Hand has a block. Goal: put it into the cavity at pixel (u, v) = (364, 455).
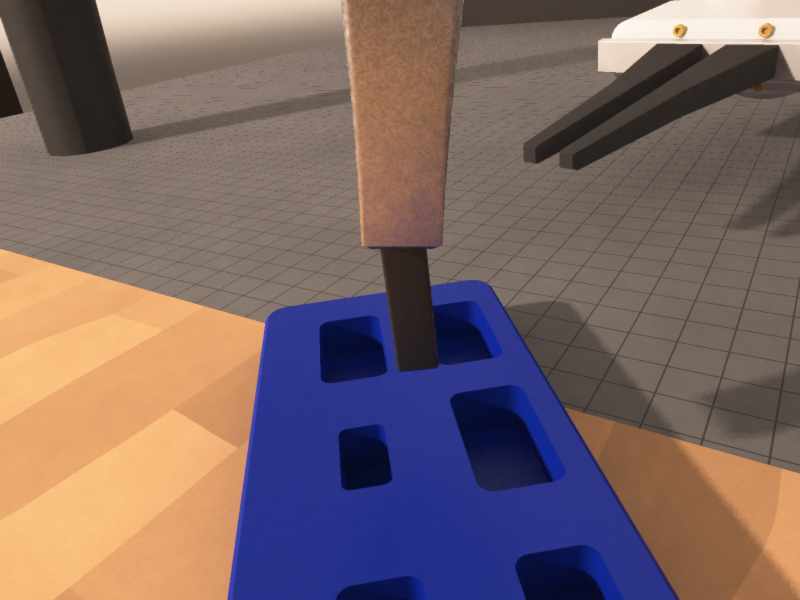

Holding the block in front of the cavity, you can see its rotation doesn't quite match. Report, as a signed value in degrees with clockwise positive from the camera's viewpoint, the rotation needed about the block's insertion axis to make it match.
-7 degrees
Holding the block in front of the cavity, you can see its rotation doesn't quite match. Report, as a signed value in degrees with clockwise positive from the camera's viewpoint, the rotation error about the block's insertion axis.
+7 degrees
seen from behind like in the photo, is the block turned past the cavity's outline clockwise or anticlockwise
clockwise
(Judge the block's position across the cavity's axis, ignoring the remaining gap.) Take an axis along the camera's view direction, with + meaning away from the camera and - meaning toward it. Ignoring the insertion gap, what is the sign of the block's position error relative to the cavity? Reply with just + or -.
+
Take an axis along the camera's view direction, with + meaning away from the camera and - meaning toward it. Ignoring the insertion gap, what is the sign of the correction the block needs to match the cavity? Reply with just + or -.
-
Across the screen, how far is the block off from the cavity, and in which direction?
12.7 mm to the right
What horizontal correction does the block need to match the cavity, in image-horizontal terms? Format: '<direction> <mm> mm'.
left 12.7 mm
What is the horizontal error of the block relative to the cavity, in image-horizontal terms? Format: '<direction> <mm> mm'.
right 12.7 mm
